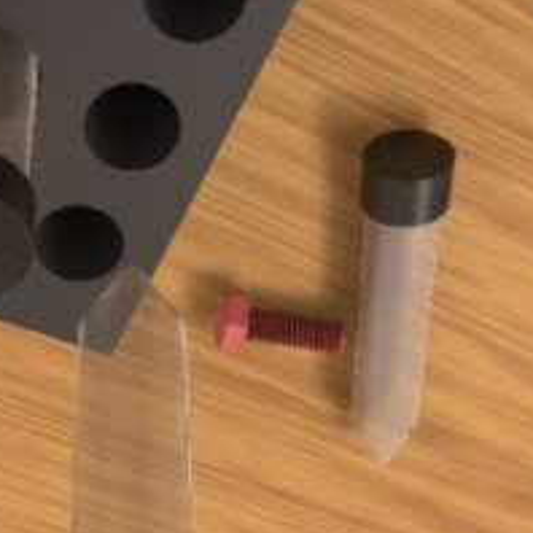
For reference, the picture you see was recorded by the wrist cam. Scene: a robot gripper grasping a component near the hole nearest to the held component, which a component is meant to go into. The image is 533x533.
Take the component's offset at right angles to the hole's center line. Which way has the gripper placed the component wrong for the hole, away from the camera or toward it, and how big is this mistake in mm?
Toward the camera, 2.5 mm.
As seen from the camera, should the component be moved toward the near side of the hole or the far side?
far
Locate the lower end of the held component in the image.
(131, 276)
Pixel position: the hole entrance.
(132, 128)
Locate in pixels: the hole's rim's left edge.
(83, 128)
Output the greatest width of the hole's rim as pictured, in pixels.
98
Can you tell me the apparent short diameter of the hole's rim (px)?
89
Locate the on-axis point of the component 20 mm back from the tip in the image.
(131, 397)
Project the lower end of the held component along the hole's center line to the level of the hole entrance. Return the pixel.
(131, 110)
